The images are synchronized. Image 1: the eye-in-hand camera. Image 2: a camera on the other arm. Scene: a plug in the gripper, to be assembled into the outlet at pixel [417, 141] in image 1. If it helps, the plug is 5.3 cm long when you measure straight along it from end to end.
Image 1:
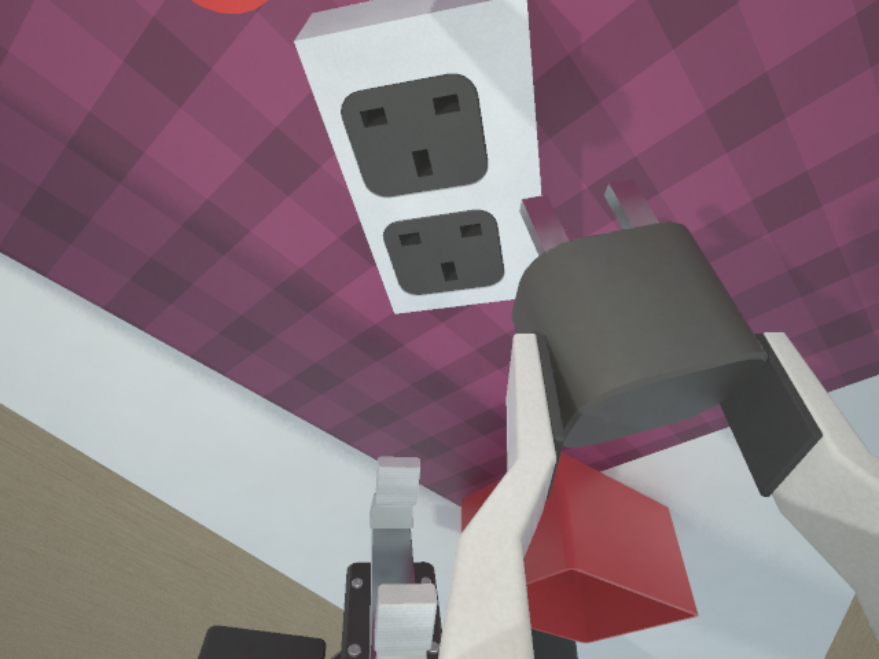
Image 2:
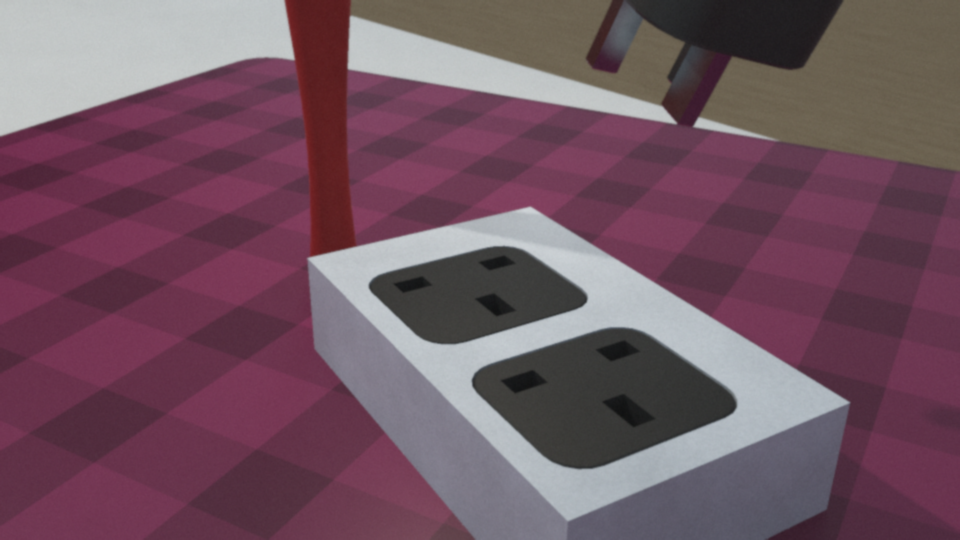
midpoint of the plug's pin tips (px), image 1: [566, 220]
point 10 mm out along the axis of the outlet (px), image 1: [415, 157]
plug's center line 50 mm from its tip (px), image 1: [652, 396]
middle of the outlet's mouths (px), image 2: [477, 290]
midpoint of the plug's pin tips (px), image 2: [660, 98]
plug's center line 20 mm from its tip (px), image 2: [704, 13]
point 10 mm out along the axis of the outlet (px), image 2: [477, 249]
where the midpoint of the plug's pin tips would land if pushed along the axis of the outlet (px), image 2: [644, 265]
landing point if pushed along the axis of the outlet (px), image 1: [549, 145]

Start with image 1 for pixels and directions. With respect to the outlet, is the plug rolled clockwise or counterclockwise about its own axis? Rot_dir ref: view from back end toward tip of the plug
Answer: clockwise

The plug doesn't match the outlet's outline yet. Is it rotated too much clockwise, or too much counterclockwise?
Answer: It's rotated too much clockwise.

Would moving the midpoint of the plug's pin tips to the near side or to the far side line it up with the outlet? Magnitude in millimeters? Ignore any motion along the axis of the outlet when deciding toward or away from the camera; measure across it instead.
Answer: near side, 4.6 mm

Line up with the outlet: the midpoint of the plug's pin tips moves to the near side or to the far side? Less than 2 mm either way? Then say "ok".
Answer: near side

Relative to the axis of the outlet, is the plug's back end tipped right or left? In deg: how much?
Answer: right, 15°

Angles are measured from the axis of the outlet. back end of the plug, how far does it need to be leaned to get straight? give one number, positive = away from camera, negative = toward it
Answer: -16°
